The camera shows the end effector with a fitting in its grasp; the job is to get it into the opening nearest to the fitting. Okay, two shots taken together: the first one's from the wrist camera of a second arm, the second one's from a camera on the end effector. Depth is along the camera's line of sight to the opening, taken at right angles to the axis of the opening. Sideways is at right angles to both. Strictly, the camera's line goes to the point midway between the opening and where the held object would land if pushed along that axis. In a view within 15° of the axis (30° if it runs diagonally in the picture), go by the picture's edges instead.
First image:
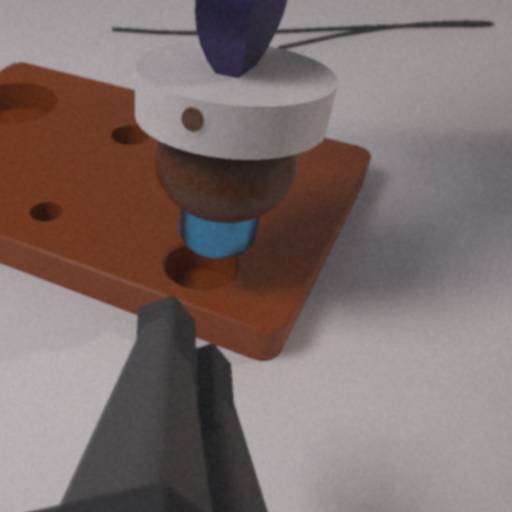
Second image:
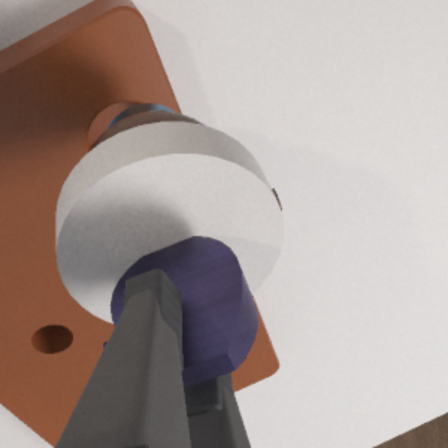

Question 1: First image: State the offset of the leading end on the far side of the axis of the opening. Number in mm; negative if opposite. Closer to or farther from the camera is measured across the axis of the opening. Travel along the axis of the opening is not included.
-8.1
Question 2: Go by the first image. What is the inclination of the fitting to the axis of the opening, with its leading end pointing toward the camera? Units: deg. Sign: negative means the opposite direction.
7
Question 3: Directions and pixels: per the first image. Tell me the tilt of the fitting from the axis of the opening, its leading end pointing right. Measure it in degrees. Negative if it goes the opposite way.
-1
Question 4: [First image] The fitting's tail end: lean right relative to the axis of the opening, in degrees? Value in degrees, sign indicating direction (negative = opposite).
1
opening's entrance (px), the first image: [200, 263]
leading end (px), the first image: [216, 238]
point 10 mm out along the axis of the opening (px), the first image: [202, 241]
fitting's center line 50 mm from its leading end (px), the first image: [235, 76]
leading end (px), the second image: [145, 139]
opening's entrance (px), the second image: [126, 141]
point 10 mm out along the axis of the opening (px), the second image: [132, 155]
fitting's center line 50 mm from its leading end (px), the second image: [171, 250]
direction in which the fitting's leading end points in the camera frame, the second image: [-0.15, -0.73, 0.66]
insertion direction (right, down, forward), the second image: [-0.25, -0.68, 0.69]
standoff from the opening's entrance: 18.1 mm
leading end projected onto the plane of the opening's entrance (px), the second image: [133, 114]
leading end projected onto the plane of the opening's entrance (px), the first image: [212, 280]
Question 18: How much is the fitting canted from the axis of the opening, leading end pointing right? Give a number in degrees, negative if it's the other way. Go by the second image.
7
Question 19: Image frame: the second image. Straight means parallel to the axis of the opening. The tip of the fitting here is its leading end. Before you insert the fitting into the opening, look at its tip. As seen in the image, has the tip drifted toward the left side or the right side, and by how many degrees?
The right side, 7 degrees
